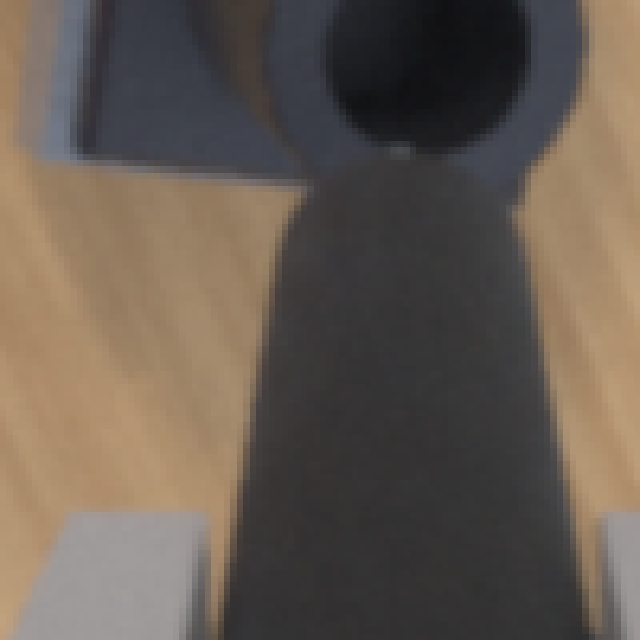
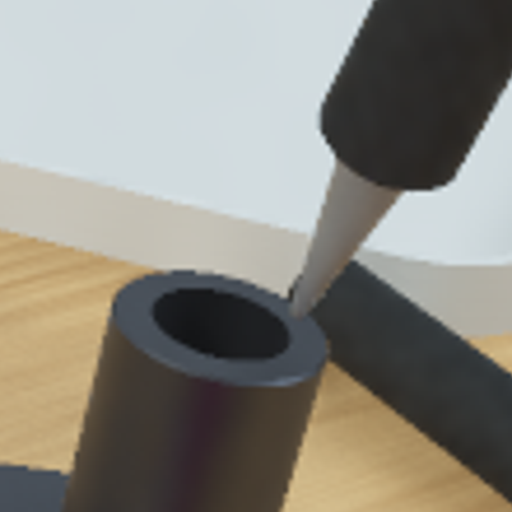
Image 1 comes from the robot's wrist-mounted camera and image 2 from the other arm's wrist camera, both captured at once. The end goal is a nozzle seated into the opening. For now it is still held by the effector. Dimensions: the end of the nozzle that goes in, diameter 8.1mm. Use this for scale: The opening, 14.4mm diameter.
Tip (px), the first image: [400, 159]
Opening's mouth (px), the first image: [429, 51]
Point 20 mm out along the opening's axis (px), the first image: [520, 109]
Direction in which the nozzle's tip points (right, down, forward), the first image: [0.03, -0.24, 0.97]
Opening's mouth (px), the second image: [221, 324]
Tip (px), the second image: [297, 313]
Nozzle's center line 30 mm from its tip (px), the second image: [418, 84]
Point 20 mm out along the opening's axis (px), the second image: [268, 147]
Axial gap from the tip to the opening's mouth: 3.4 mm
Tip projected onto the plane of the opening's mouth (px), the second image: [288, 342]
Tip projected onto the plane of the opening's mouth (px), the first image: [387, 148]
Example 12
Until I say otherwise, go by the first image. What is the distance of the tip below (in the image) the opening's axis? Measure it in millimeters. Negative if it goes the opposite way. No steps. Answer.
6.4
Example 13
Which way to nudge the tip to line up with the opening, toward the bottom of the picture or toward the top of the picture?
Up
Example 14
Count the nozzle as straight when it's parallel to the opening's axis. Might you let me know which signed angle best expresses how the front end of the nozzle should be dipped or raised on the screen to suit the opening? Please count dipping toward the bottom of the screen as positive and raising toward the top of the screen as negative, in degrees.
+4°
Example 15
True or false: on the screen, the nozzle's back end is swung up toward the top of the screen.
False
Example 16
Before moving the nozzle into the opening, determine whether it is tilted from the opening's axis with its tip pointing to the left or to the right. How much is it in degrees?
Right, 14 degrees
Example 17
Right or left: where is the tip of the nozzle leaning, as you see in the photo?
right
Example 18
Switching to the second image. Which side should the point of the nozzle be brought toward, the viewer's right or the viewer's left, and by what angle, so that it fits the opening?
The viewer's right, 9°
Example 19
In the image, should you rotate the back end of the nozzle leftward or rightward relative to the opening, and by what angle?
Leftward, 9°
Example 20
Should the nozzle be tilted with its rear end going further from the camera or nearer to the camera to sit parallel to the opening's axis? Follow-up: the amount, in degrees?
Further, 12 degrees
